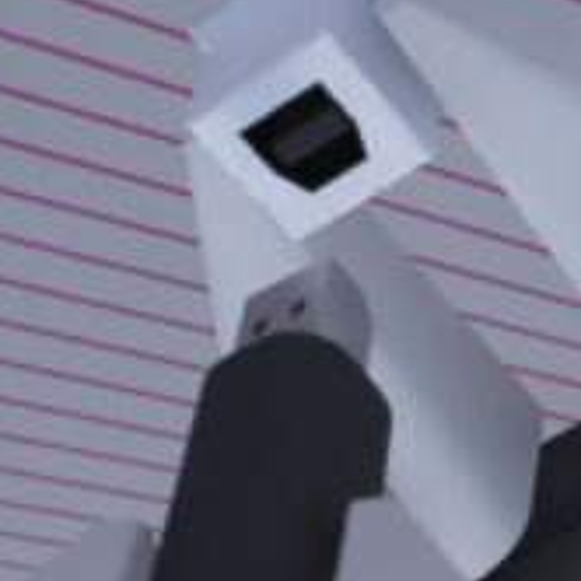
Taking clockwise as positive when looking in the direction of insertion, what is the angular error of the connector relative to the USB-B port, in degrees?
4°
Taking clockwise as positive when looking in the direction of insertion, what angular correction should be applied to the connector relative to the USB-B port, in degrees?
-4°
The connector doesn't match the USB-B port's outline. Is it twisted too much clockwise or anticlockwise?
clockwise
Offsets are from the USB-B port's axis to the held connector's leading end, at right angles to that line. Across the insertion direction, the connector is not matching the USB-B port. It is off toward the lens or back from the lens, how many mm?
Back from the lens, 8.5 mm.
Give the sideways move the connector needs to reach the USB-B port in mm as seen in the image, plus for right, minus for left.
-3.3 mm
